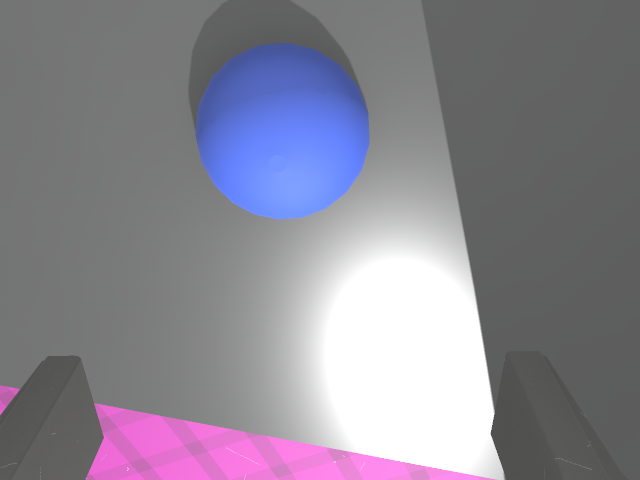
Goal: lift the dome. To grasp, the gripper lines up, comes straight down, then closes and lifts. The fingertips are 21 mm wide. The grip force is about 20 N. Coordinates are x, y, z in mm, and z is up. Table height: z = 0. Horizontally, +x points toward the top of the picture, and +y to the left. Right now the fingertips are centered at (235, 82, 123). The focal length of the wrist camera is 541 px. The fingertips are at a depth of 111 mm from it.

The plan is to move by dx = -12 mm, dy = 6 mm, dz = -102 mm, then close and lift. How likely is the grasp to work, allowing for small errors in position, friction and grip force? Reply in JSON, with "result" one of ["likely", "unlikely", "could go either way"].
{"result": "unlikely"}

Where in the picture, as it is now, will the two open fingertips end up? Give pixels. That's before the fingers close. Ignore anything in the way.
(181, 224) and (399, 222)

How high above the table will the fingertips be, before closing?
20 mm

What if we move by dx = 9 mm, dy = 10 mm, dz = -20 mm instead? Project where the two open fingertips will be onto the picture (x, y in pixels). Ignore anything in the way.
(73, 304) and (432, 300)

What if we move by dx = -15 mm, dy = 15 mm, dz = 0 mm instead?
(37, 448) and (415, 445)

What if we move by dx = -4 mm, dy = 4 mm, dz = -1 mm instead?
(79, 408) and (472, 405)

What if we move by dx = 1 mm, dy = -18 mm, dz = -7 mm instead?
(189, 370) and (572, 366)

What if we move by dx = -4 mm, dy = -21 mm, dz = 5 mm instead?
(193, 429) and (607, 425)

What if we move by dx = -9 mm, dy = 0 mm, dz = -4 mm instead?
(108, 414) and (485, 410)

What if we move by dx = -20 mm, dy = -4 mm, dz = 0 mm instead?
(130, 464) and (501, 460)
